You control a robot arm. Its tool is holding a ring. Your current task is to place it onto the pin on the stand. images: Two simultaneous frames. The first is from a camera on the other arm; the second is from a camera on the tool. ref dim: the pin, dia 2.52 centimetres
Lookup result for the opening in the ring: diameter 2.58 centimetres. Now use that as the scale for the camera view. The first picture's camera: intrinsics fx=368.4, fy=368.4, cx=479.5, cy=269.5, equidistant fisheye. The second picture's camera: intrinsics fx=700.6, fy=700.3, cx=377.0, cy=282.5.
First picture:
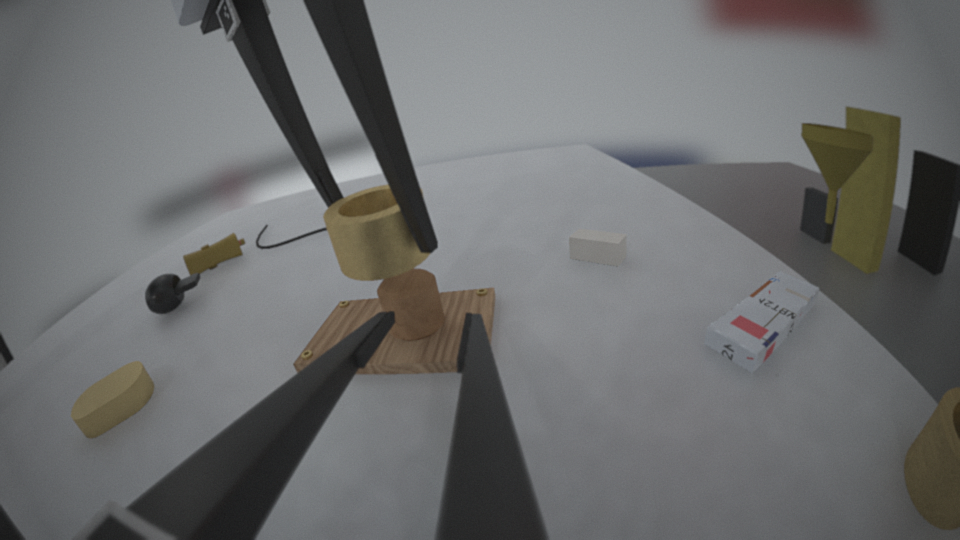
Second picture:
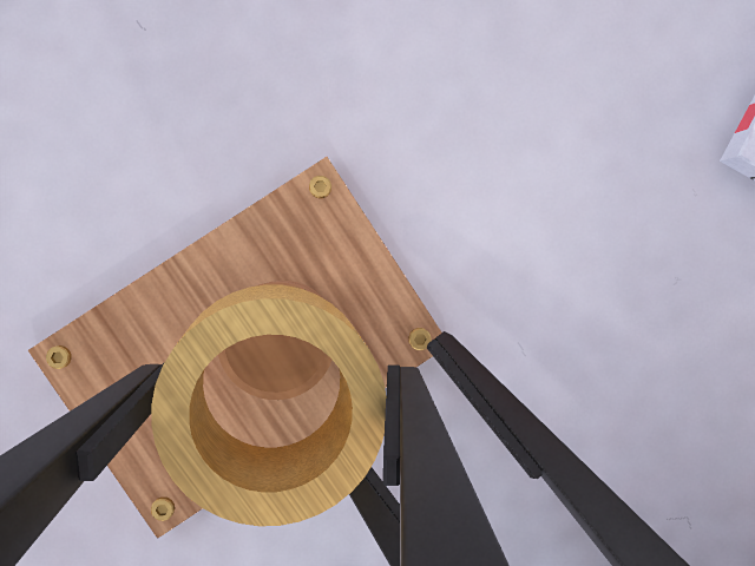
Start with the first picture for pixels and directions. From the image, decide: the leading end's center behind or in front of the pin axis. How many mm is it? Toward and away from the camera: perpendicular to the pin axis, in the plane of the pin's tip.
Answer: In front, 4.0 mm
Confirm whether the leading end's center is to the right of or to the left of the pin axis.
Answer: Left
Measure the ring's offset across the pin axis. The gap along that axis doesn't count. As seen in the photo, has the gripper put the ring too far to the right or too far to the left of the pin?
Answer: It has put it too far to the left.
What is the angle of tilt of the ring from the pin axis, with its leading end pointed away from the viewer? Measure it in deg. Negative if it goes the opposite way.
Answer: 6.8
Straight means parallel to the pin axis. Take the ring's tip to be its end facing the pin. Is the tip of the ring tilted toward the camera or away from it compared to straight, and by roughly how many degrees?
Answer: Away from the camera, 6.8°
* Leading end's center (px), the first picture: x=386, y=254
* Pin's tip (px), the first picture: x=404, y=279
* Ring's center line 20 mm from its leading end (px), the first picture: x=373, y=206
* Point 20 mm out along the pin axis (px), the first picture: x=392, y=234
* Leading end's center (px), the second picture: x=272, y=381
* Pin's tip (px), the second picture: x=275, y=342
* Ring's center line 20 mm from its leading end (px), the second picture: x=272, y=410
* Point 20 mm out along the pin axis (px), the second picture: x=264, y=354
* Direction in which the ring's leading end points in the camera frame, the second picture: [-0.14, -0.10, 0.98]
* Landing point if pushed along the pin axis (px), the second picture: x=279, y=370
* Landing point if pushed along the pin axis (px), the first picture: x=395, y=286
